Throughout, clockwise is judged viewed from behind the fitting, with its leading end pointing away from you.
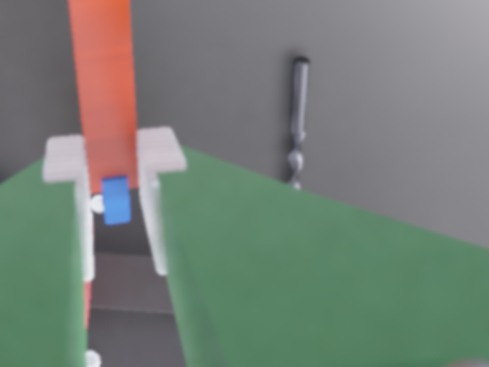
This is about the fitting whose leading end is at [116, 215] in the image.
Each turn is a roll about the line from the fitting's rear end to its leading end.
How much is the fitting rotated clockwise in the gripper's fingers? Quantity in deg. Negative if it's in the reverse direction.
-4
